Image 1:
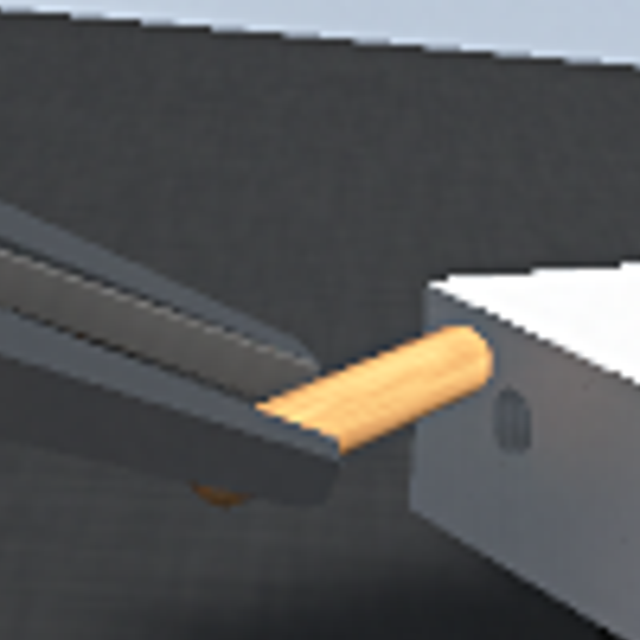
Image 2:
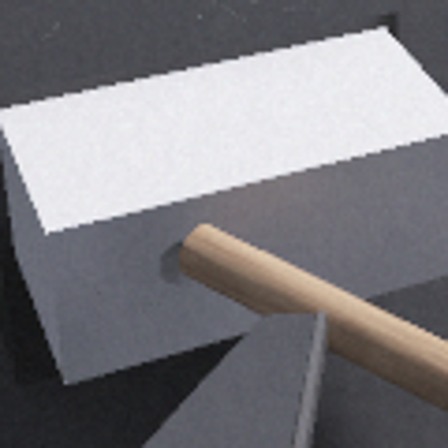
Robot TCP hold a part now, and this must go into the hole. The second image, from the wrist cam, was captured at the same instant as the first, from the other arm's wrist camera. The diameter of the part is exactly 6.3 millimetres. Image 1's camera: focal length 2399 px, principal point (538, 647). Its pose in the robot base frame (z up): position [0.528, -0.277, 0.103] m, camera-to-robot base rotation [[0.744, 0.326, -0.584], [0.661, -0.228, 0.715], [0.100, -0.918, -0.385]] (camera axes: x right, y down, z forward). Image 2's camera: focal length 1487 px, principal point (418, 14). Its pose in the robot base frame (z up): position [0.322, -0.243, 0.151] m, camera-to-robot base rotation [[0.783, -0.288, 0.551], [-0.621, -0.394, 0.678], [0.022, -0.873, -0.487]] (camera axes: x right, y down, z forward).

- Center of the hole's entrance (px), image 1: (512, 423)
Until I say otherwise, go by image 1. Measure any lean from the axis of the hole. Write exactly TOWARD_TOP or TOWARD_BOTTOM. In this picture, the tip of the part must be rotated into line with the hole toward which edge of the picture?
TOWARD_BOTTOM
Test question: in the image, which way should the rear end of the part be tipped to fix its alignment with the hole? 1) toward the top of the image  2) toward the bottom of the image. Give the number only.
1
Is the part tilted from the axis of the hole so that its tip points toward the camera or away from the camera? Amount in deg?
Away, 28 deg
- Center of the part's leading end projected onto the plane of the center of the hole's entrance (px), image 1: (518, 355)
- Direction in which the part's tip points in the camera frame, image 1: [0.43, -0.30, 0.85]
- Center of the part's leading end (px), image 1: (459, 361)
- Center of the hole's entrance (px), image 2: (184, 262)
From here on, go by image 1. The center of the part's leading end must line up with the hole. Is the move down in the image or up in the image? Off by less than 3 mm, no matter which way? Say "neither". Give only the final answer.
Down
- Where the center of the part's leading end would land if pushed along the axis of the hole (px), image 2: (180, 218)
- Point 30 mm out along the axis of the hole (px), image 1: (223, 457)
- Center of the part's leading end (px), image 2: (197, 250)
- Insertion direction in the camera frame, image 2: [-0.43, -0.45, 0.78]
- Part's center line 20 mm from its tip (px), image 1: (348, 410)
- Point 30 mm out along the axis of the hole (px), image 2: (271, 428)
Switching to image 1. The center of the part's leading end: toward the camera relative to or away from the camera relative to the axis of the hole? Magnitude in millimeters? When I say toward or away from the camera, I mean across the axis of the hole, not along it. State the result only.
Toward, 2.2 mm
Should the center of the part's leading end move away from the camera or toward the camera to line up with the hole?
Away
